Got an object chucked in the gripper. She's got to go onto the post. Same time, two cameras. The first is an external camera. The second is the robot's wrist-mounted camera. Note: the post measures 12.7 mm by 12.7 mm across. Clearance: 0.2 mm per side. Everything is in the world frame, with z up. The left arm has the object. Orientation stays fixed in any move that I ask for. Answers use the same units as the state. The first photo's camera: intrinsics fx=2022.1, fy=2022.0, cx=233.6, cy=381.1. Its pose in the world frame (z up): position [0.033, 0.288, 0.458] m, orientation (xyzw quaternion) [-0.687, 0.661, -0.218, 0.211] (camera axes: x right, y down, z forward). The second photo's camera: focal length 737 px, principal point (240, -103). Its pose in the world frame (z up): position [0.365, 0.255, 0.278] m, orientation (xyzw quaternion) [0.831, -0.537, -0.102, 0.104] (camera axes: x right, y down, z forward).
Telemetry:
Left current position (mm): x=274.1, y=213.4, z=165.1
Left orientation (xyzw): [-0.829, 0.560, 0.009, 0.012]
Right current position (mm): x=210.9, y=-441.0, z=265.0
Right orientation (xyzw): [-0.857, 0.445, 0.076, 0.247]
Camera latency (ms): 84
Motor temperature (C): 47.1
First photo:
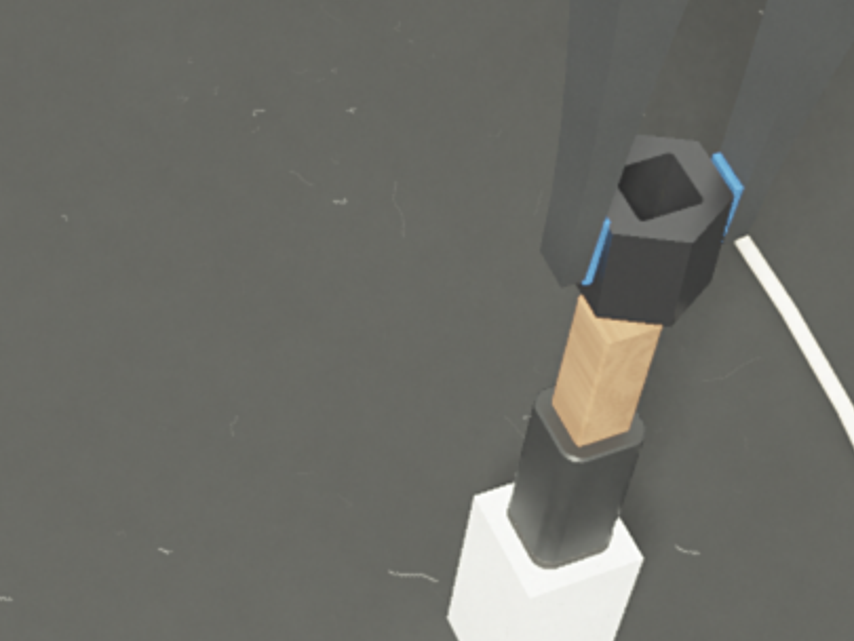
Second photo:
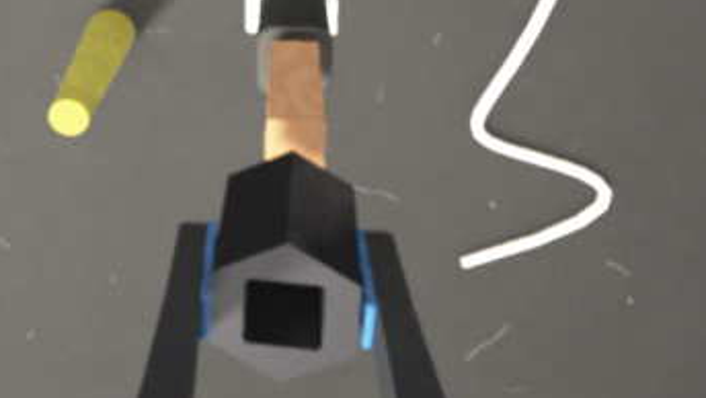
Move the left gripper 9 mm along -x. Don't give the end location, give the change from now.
x=-9.0, y=0.0, z=0.0
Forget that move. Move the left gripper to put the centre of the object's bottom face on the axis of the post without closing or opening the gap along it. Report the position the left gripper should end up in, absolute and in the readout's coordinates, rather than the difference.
x=277.5, y=213.3, z=165.1
